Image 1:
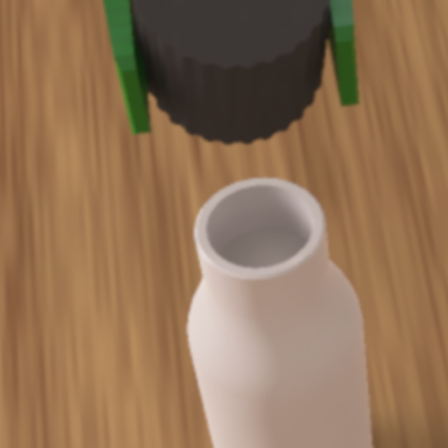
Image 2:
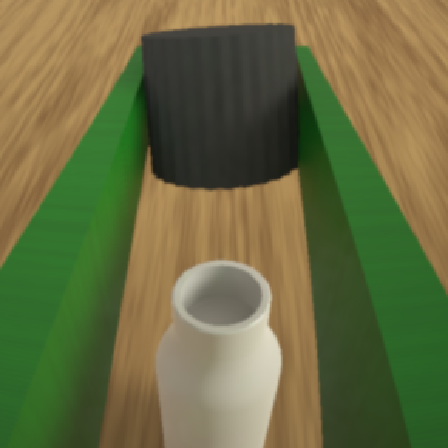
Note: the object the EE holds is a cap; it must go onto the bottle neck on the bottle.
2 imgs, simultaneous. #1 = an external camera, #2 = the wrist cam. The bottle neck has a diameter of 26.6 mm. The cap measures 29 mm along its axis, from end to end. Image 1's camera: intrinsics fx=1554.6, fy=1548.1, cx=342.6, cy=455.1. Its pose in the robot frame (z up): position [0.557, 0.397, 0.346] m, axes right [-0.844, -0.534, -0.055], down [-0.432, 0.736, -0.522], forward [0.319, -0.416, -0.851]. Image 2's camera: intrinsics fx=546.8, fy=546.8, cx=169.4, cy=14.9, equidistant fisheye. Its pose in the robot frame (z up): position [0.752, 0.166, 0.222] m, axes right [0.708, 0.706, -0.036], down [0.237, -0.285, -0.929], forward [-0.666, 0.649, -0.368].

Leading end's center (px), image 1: [233, 61]
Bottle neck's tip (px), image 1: [259, 225]
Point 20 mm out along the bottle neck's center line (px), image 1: [249, 158]
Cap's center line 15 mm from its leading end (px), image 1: [232, 19]
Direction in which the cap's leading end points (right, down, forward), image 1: [-0.06, 0.22, 0.97]
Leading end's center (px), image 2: [225, 164]
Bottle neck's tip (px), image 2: [221, 294]
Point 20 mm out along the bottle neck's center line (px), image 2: [223, 243]
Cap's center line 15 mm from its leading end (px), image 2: [221, 97]
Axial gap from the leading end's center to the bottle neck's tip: 0.0451 m
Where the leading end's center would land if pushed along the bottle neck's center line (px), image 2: [221, 294]
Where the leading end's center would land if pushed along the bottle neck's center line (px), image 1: [259, 225]

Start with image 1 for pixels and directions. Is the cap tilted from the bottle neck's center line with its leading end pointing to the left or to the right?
Left

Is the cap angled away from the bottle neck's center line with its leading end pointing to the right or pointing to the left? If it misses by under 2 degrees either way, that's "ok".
Left

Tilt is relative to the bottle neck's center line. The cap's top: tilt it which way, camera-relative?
Away from the camera.

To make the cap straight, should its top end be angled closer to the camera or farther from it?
It should be angled farther from the camera.

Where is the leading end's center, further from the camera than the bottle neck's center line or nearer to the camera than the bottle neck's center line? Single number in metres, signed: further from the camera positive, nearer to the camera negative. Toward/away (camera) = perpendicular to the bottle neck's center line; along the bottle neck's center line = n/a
0.0002
